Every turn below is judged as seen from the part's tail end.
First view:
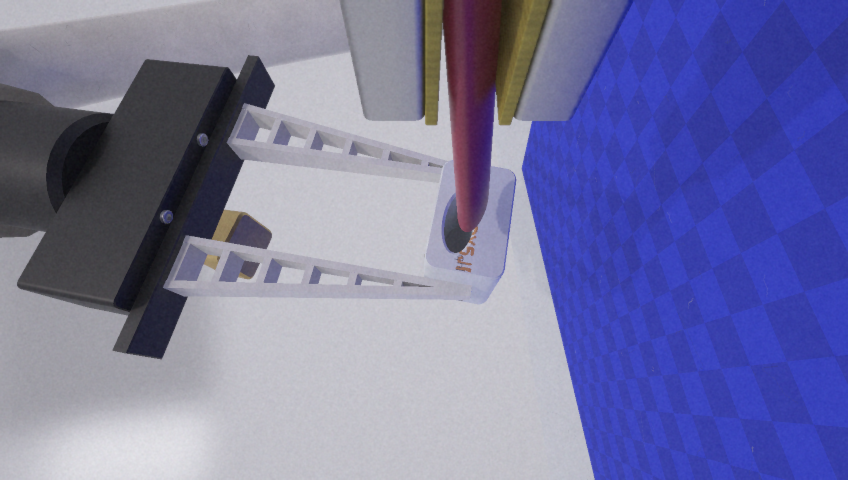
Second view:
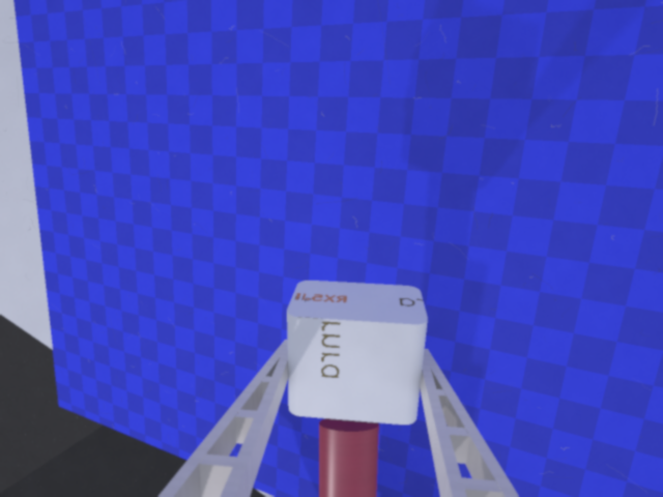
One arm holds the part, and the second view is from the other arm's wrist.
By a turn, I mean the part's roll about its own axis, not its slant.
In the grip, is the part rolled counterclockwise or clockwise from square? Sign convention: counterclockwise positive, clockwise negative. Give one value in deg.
-15
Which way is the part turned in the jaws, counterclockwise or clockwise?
clockwise
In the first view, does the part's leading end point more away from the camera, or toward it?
away
